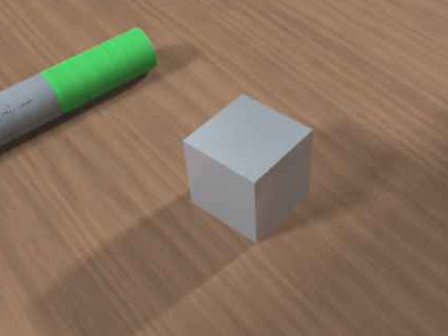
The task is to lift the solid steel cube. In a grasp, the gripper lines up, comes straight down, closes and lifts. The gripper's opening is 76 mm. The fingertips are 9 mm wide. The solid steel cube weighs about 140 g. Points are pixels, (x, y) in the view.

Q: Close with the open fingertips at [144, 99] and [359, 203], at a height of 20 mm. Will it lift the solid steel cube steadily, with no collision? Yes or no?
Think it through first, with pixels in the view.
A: Way in: clear.
The fingers overlap it by 5 mm from their tips.
Width at the pads: 26 mm
Once gripped, the pads press on it head-on.
Weight: about 140 g
Center of mass: [249, 167], 0 mm horizontally from the middle of where it's gripped
The pads can hold that.
Answer: Yes
